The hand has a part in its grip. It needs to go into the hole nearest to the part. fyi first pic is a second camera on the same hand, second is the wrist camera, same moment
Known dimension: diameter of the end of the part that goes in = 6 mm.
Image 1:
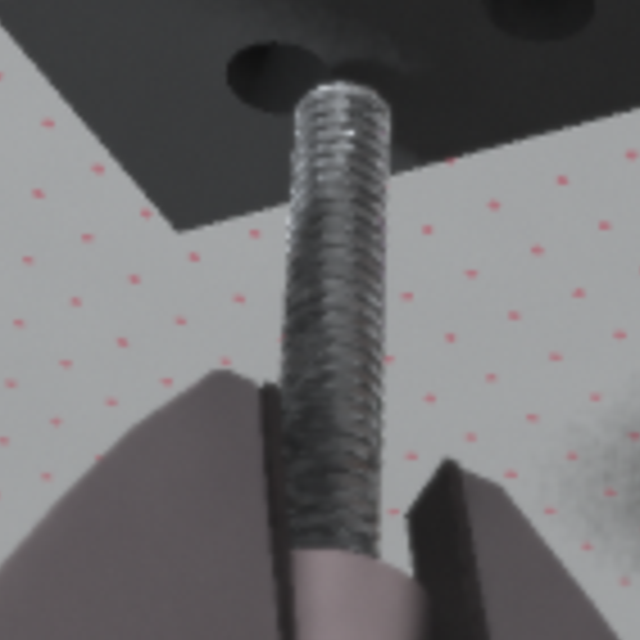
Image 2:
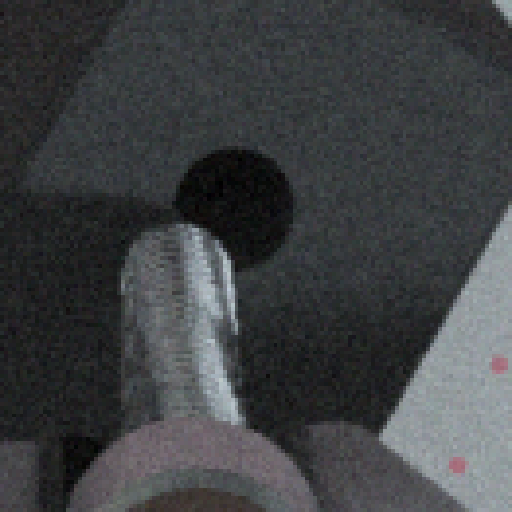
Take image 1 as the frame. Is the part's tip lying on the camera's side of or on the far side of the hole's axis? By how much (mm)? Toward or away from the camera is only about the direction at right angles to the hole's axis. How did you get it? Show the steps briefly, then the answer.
Image 1: tip at (343, 111), hole at (279, 78)
Image 2: tip at (176, 273), hole at (233, 209)
Let g be the gap along the axis, d the offset away from image 1's camera, and s the offset to the right in image 1
s ≈ 4.2 mm
In image 1 it looks 1.4 mm out along the axis: 0.76 g + 0.65 d - 0.01 s = 1.4
In image 2 it looks 2.2 mm out along the axis: 0.31 g - 0.94 d + 0.15 s = 2.2
Solving: g = 2.6 mm, d = -0.8 mm
=> 0.8 mm to the camera's side
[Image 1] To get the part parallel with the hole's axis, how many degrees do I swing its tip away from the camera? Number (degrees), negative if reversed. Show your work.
If it were straight, the part would be seen about 50° from end-on
It's seen about 50° from end-on
Its back end leans 50 - 50 = 0°
=> 0
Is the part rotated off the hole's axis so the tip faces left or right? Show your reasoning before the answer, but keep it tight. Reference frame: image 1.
Tip at (343, 111)
30 mm back along its center line: (322, 572)
If it were straight, that would be at (288, 570)
The difference has a component of 33.6 px right
At about 19.5 px/mm, that's 33.6 / 19.5 = 1.7 mm
Its back end leans asin(1.7 / 30) = 3° that way, so its tip points left
=> Left
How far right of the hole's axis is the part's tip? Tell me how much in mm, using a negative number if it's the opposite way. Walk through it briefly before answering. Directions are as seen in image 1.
Tip at (343, 111), hole at (279, 78)
Gap along the axis ≈ 2.6 mm
Pushed straight in, it lands at (347, 78)
Its miss has a component of 66.6 px right
Scale that way ≈ 15.81 px/mm
Offset = 66.6 / 15.81 = 4.2 mm
=> 4.2
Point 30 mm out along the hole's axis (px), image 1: (213, 521)
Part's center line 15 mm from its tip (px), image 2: (182, 385)
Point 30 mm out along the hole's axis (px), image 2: (295, 420)
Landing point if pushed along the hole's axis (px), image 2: (172, 257)
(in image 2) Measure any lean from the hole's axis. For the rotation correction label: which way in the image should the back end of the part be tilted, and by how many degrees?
Right, 3°
